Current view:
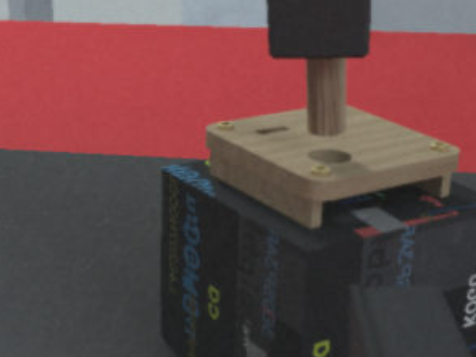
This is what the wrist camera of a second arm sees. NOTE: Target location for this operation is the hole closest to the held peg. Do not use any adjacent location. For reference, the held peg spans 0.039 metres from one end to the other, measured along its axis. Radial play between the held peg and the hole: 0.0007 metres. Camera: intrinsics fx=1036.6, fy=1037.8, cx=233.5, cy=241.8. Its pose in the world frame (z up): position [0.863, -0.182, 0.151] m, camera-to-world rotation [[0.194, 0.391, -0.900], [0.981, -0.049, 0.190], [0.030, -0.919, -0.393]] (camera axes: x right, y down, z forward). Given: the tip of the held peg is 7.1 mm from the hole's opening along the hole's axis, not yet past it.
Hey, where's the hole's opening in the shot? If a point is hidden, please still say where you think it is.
(329, 156)
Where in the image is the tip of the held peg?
(326, 129)
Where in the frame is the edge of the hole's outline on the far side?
(330, 149)
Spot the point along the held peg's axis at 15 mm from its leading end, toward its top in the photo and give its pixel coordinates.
(326, 72)
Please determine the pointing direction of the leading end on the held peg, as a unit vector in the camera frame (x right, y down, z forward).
[0.06, 0.87, 0.49]
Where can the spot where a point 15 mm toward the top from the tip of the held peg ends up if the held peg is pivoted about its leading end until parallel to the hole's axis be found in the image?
(330, 70)
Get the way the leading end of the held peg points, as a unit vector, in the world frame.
[-0.09, 0.10, -0.99]
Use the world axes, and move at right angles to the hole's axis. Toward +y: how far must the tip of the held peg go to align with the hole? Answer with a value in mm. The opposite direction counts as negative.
1.2
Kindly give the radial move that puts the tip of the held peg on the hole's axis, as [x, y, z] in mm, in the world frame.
[0.5, 1.2, 0.0]
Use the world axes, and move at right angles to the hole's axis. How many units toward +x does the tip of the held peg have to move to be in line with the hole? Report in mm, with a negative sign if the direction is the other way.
0.5
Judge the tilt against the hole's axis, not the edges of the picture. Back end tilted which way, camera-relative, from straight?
Toward the camera.
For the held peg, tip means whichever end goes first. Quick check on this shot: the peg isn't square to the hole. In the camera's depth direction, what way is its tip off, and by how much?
Away from the camera, 6°
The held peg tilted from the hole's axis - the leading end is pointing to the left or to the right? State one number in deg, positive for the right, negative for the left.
4
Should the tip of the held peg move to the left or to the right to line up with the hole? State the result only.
right
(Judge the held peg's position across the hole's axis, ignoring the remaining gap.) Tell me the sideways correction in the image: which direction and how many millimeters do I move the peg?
Right, 1.3 mm
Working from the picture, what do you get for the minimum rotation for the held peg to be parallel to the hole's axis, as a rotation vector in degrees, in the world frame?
[-6, -5, 0]
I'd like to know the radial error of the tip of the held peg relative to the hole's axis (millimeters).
1.3 mm
